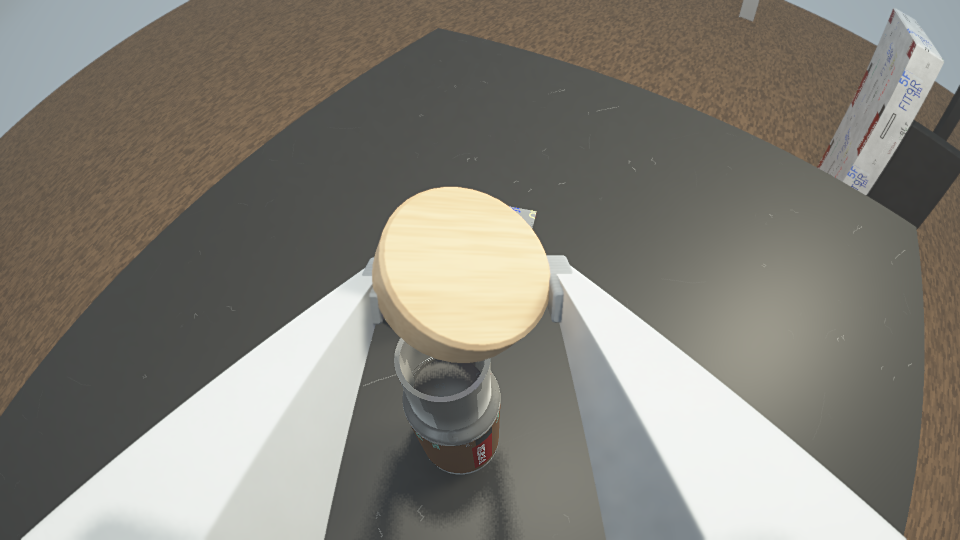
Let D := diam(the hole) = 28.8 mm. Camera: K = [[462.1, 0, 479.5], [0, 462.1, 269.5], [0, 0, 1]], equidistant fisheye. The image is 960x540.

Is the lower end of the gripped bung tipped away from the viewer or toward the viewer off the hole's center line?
away
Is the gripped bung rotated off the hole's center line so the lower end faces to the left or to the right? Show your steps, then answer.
Lower end at [432, 312]
30 mm back along its center line: [468, 264]
If it were straight, that would be at [417, 242]
The difference has a component of 44.9 px to the right
At about 4.54 px/mm, that's 44.9 / 4.54 = 9.9 mm
Its top leans asin(9.9 / 30) = 19° that way, so its lower end points to the left
=> left
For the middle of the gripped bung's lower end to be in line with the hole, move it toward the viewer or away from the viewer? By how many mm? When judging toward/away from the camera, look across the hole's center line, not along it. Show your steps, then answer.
Lower end at [432, 312], hole at [441, 356]
Gap along the axis ≈ 30.7 mm
Pushed straight in, it lands at [442, 360]
Its miss has a component of 3.6 px toward the viewer
Scale that way ≈ 2.7 px/mm
Offset = 3.6 / 2.7 = 1.3 mm
=> away, 1.3 mm
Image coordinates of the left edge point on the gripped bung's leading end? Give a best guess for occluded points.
[393, 316]
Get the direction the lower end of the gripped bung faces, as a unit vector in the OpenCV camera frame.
[-0.35, 0.43, 0.83]
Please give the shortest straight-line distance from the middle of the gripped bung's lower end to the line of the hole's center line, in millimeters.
1.3 mm
